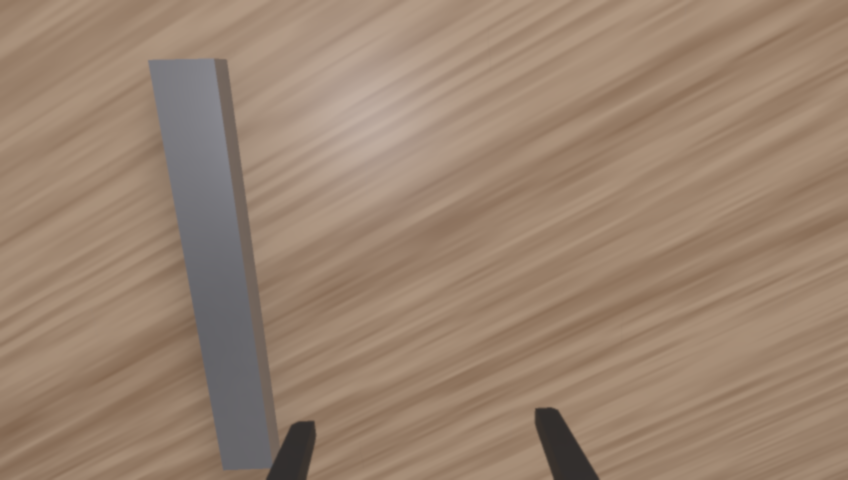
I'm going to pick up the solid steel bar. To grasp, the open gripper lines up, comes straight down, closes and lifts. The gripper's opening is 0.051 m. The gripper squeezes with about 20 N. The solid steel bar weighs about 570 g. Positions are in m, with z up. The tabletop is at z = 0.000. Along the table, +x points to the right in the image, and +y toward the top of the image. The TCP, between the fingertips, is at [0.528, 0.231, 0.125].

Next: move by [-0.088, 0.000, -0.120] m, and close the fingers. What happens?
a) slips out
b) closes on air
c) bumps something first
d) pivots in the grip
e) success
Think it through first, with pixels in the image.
Open fingertips: [166, 253] and [279, 248]
Their height above the table: 0.005 m
Way in: clear.
The fingers overlap it by 0.010 m from their tips.
Width at the pads: 0.024 m
Once gripped, the pads press on it head-on.
Weight: about 570 g
Center of mass: [224, 285], 0.016 m horizontally from the middle of where it's gripped
The pads can hold that.
Answer: e

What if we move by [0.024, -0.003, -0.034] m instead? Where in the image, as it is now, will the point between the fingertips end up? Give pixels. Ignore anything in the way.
[503, 355]

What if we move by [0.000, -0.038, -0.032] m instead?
[421, 454]
